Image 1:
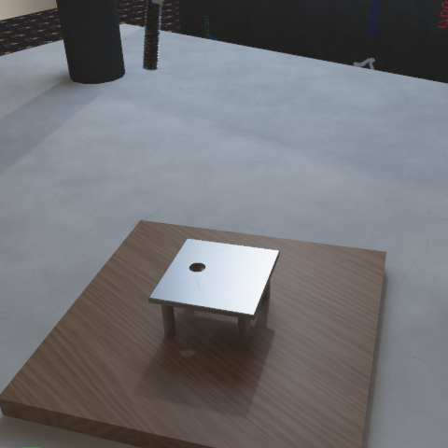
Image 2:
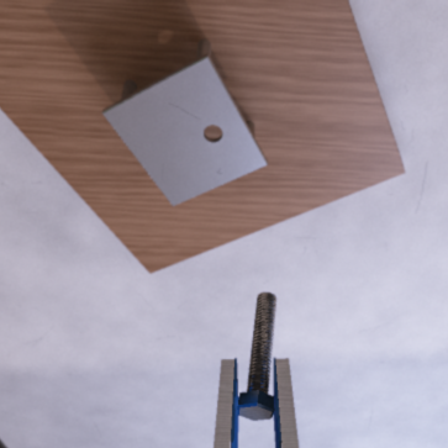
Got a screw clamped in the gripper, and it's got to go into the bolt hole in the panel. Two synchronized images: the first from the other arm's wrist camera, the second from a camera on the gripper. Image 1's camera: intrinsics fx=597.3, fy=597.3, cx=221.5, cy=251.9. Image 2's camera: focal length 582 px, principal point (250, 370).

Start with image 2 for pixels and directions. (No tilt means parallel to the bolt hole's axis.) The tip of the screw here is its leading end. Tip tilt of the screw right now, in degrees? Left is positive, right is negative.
-5.8°
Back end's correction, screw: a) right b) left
a
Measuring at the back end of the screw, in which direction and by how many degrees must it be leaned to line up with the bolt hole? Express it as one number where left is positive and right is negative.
-5.8°
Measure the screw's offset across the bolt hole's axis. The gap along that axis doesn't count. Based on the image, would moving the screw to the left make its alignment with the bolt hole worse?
No
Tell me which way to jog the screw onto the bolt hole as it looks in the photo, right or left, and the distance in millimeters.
Left, 18.0 millimeters
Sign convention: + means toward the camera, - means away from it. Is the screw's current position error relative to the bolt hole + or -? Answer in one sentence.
The error is +.
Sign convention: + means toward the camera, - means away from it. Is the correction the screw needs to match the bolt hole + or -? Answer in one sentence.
The correction is -.
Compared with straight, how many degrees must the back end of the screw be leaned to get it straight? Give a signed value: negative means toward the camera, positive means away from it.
-7.2°
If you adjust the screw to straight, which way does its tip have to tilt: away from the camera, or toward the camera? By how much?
Away from the camera, 7.2 degrees
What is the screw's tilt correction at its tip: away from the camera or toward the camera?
The tip needs 7.2° away from the camera.
